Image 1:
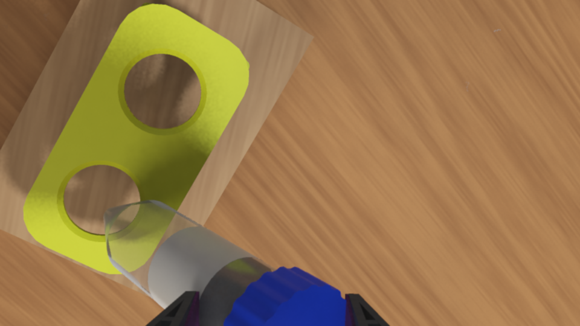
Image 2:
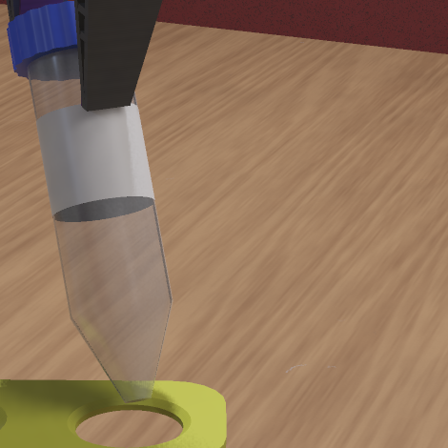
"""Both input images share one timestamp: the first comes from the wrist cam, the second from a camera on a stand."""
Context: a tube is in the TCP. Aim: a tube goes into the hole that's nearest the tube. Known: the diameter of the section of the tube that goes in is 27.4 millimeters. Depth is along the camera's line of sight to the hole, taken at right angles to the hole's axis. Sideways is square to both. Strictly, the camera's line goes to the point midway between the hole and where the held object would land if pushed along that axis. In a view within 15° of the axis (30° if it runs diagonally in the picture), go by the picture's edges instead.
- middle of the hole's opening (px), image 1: (101,201)
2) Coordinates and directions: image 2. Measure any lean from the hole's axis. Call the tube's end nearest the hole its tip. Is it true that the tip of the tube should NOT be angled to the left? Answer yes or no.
no
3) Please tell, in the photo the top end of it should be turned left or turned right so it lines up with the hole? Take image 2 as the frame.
right
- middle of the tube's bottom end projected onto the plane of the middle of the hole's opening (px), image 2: (137,412)
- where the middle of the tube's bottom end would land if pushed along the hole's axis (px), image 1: (112,212)
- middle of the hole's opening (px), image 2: (129,421)
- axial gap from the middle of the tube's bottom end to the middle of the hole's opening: 3.4 mm
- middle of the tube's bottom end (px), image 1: (112,215)
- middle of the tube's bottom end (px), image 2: (138,400)
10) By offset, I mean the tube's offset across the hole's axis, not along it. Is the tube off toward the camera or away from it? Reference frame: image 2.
away
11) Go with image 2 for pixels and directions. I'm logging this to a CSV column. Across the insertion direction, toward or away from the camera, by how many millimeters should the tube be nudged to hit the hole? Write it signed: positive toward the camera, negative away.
5.6
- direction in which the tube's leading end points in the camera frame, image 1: [-0.65, -0.25, 0.72]
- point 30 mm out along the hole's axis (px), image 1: (91,228)
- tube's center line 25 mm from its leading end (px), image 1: (144,238)
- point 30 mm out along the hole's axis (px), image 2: (130,315)
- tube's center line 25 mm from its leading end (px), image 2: (121,309)
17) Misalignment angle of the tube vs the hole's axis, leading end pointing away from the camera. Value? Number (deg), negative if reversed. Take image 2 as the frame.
-29
